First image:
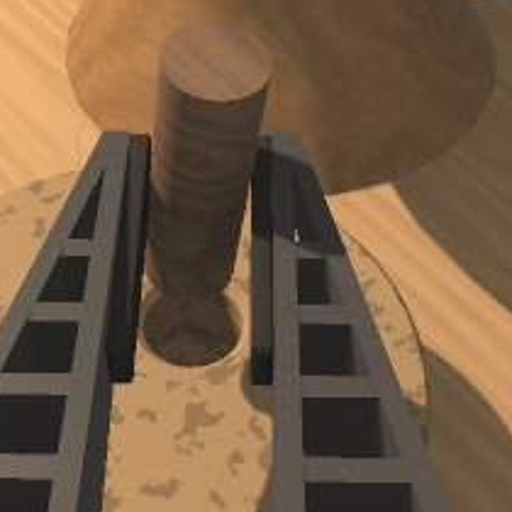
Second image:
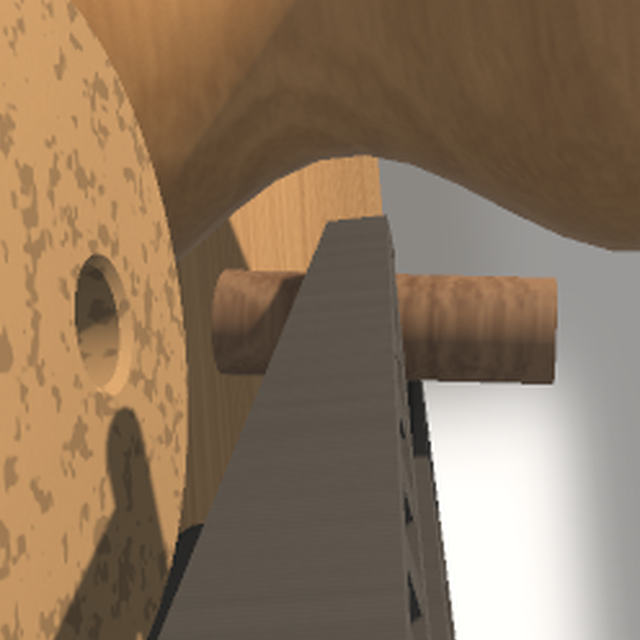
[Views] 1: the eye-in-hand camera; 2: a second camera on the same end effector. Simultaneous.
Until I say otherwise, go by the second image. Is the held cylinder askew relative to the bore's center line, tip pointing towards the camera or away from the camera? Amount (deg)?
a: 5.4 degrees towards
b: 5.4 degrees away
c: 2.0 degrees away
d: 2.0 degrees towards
d
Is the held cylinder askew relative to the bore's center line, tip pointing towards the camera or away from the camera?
Towards
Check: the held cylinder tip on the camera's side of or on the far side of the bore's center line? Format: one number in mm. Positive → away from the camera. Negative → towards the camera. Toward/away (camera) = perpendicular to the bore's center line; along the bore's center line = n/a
-1
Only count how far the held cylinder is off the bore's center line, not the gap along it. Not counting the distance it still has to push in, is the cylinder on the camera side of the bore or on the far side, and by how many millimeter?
On the camera side, 1 mm.
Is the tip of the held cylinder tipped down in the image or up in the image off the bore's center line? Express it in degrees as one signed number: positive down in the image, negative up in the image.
-7.1
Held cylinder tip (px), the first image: [189, 263]
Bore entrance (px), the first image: [192, 320]
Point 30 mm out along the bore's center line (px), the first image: [185, 167]
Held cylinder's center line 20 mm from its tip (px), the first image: [202, 160]
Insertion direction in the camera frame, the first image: [0.00, 0.69, 0.72]
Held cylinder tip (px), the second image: [225, 322]
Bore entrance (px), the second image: [105, 324]
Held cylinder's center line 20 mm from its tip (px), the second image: [407, 327]
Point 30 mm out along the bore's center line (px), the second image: [370, 298]
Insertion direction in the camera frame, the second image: [-0.99, 0.10, 0.12]
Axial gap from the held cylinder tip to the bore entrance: 14 mm
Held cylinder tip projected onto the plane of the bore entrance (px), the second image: [102, 334]
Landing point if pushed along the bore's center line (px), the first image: [192, 329]
